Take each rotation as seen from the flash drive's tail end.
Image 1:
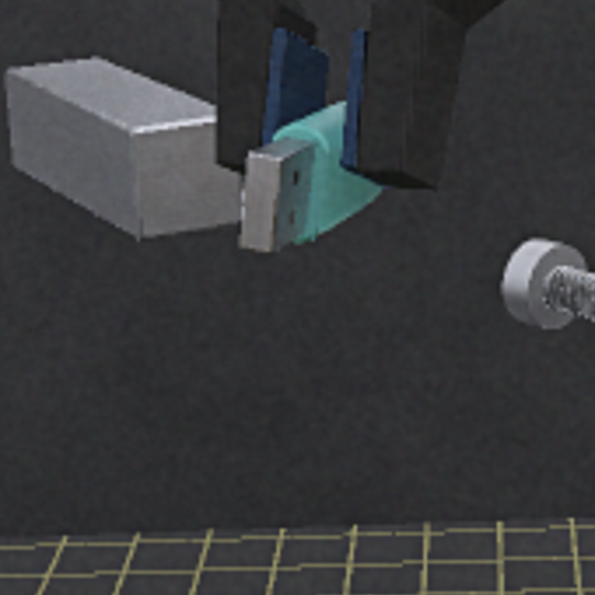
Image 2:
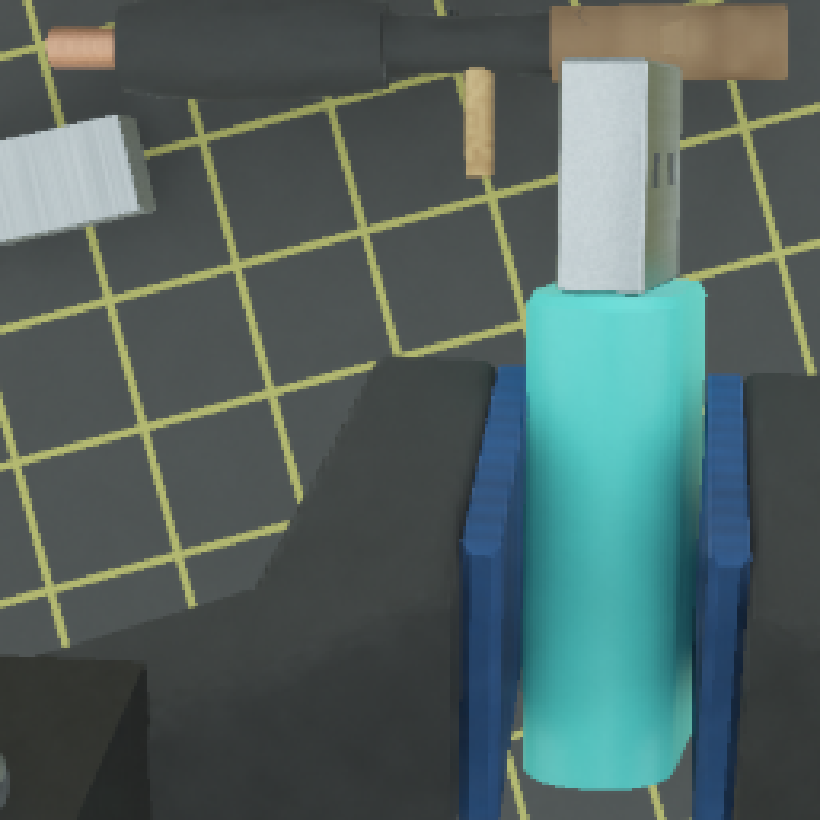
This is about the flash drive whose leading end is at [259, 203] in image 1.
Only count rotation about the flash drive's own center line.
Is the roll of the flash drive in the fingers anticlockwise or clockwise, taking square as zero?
Anticlockwise
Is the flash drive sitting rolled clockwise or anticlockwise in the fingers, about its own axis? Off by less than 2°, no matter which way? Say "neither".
Anticlockwise
